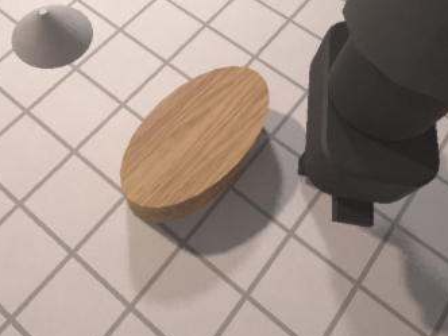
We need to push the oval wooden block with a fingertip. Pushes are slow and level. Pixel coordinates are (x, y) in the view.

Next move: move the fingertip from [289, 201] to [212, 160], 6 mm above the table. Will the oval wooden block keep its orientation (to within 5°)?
Yes.
